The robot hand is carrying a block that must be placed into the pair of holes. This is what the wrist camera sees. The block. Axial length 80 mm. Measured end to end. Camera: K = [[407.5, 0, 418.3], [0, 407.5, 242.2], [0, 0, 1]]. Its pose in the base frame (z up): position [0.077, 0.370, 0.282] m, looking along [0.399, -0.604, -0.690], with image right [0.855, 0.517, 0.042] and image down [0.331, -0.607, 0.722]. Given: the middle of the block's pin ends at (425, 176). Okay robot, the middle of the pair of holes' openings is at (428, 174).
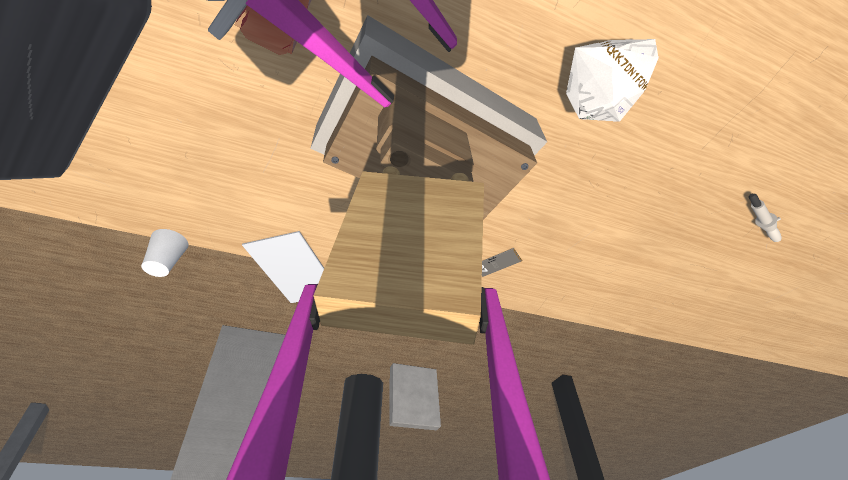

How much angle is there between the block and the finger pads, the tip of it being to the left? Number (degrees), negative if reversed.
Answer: -7
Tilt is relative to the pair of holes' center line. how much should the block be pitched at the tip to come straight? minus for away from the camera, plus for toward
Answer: +3°
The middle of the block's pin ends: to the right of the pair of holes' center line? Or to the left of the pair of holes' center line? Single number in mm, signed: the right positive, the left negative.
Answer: -1.4
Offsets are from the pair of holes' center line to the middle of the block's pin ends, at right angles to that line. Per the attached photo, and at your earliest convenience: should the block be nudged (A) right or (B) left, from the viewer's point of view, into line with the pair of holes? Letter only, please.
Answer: A
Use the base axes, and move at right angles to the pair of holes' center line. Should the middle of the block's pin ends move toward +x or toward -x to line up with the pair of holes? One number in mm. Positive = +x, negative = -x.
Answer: +3.5
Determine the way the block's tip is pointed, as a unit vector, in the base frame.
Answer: [0.16, 0.06, -0.98]
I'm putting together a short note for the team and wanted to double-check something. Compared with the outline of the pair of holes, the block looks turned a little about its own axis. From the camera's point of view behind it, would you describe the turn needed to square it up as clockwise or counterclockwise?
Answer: Clockwise
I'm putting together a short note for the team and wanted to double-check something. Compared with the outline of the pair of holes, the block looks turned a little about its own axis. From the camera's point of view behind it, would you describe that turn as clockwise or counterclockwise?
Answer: Counterclockwise
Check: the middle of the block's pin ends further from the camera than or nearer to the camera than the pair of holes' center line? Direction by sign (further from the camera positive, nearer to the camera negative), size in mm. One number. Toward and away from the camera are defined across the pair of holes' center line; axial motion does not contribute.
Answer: -4.0
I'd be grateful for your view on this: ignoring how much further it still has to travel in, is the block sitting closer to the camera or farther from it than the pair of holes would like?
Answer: closer
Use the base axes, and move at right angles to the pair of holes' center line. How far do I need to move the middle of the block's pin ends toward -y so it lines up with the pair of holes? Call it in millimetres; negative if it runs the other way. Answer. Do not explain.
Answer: +2.4
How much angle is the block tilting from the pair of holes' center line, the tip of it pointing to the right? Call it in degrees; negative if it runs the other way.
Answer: +10
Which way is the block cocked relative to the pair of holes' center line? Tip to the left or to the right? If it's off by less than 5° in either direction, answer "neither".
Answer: right
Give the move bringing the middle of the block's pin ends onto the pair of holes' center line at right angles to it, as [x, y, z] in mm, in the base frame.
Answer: [3.5, -2.4, 0.0]
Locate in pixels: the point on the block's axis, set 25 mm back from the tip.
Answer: (418, 211)
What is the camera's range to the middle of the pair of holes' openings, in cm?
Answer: 19.8 cm
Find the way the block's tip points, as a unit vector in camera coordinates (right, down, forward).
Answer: [0.13, -0.70, 0.71]
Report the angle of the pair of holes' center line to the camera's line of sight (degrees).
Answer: 37
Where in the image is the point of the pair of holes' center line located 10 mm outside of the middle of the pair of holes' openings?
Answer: (429, 187)
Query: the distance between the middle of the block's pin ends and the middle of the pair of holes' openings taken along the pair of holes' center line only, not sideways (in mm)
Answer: 6.7
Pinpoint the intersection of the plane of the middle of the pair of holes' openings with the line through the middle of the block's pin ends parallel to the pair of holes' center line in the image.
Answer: (424, 167)
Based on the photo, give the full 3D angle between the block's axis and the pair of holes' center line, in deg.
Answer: 10
